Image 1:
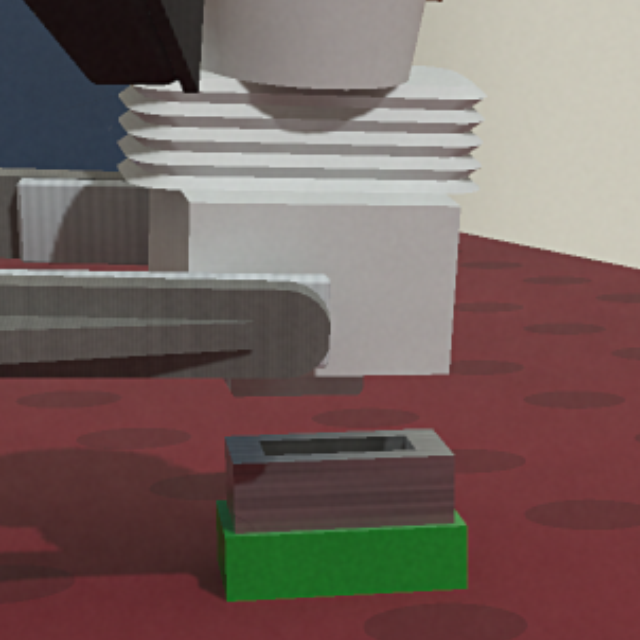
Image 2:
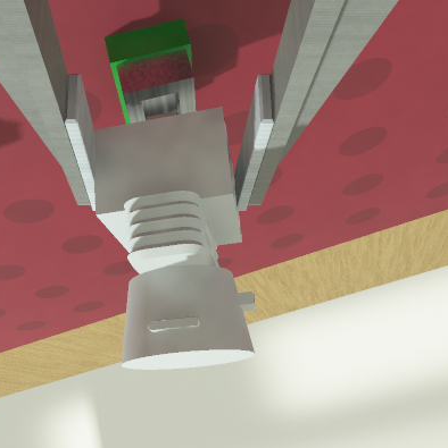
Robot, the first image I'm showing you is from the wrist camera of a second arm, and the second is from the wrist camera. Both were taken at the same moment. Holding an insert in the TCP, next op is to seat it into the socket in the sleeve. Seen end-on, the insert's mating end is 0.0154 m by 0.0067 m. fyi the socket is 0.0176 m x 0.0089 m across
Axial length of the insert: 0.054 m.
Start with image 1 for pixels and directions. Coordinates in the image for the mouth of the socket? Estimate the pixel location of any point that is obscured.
(337, 445)
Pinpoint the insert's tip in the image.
(291, 387)
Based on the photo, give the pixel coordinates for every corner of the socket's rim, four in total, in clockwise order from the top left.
(259, 441), (405, 435), (416, 449), (264, 455)
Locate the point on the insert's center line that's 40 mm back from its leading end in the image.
(307, 42)
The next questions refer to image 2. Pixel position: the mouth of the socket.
(163, 119)
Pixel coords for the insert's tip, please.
(167, 131)
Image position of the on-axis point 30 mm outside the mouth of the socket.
(190, 226)
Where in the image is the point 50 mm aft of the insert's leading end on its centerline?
(186, 340)
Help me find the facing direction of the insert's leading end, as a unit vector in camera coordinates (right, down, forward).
[-0.08, -0.96, 0.26]
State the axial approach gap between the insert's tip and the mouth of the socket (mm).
7 mm
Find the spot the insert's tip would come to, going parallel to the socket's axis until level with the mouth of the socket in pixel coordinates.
(160, 106)
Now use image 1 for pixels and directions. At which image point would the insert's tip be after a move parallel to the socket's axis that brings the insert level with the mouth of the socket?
(293, 447)
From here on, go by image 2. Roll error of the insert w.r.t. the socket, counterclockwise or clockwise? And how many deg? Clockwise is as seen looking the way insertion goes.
Counterclockwise, 7 deg
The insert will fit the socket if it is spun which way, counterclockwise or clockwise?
clockwise
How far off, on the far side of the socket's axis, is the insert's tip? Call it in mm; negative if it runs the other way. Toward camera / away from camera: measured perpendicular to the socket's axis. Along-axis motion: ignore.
-5
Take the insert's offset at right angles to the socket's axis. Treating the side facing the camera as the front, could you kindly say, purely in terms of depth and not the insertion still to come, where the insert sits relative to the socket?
In front of it
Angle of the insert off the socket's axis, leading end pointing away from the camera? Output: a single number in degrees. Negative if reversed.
-3
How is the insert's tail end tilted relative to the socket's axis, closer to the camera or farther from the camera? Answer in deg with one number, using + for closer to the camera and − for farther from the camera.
-3
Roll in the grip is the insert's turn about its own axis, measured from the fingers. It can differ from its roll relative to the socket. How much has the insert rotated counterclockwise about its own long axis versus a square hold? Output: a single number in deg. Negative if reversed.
11
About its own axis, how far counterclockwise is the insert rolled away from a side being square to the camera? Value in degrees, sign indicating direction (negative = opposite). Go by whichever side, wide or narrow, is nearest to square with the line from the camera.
9
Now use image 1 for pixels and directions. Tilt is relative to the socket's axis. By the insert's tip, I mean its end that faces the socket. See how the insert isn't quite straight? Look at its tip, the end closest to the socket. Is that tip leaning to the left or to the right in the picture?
Left
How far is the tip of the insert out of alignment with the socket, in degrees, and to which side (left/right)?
4 degrees, left
